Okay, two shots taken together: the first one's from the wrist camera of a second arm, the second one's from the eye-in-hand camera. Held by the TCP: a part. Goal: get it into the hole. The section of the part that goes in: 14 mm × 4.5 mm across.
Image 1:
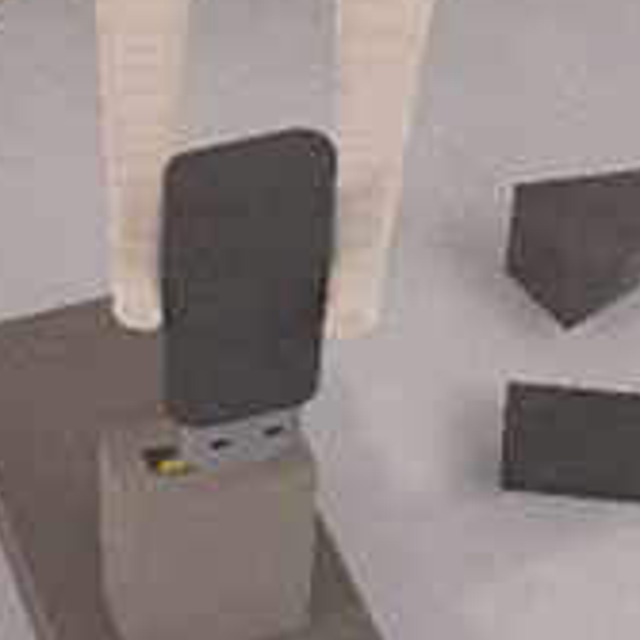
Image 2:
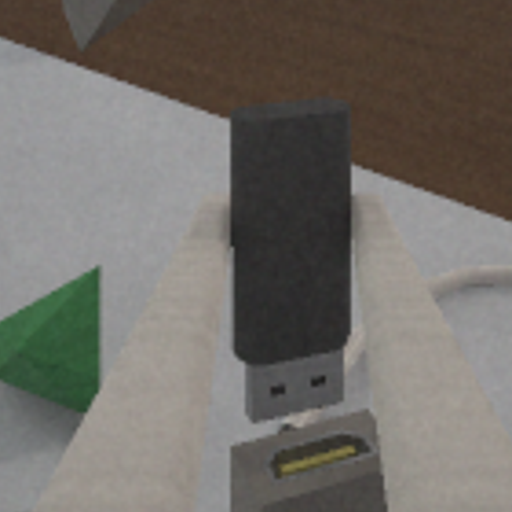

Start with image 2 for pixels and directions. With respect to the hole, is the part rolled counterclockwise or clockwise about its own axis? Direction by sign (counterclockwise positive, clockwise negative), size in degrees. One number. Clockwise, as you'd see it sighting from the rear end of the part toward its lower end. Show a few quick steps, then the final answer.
Across its lower end, its midline runs from (246, 416) to (336, 395)
Matched to the hole, that would run from (247, 417) to (336, 394)
So it's rolled about 1° clockwise
Answer: -1

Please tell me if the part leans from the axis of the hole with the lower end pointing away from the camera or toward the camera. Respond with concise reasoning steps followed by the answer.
Lower end at (292, 405)
30 mm back along its center line: (291, 204)
If it were straight, that would be at (292, 208)
The difference has a component of 4.2 px away from the camera
At about 3.05 px/mm, that's 4.2 / 3.05 = 1.4 mm
Its rear end leans asin(1.4 / 30) = 3° that way, so its lower end points toward the camera
Answer: toward

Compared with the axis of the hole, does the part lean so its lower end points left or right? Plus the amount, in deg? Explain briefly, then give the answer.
Lower end at (292, 405)
30 mm back along its center line: (291, 204)
If it were straight, that would be at (292, 208)
The difference has a component of 1.4 px left
At about 7.13 px/mm, that's 1.4 / 7.13 = 0.2 mm
Its rear end leans asin(0.2 / 30) = 0° that way
Answer: 0°

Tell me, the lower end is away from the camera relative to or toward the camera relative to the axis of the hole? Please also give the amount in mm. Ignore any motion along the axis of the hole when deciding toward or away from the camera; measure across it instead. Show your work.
Image 2: lower end at (292, 405), hole at (318, 453)
Image 1: lower end at (239, 446), hole at (208, 451)
Let g be the gap along the axis, d the offset away from image 2's camera, and s the offset to the right in image 2
s ≈ -3.7 mm
In image 2 it looks 6.1 mm out along the axis: 0.8 g + 0.6 d + 0.01 s = 6.1
In image 1 it looks 0.5 mm out along the axis: 0.66 g - 0.75 d + 0.04 s = 0.5
Solving: g = 5.0 mm, d = 3.5 mm
Answer: away, 3.5 mm

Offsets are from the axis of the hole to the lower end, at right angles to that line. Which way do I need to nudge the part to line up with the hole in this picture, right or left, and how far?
Right, 3.7 mm

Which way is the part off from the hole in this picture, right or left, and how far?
Left, 3.7 mm
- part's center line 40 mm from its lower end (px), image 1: (249, 192)
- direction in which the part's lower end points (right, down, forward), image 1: [-0.01, 0.62, 0.78]
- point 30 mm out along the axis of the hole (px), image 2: (319, 254)
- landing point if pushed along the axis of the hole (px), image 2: (292, 437)
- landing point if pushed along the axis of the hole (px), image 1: (238, 475)

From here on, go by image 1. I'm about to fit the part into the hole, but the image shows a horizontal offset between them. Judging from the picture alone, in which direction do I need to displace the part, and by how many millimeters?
Left, 3.5 mm.

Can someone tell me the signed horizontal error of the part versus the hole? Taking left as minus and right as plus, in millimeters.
+3.5 mm

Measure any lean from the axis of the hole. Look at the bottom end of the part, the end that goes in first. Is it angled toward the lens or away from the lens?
away

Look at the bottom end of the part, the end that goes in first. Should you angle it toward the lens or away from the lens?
toward
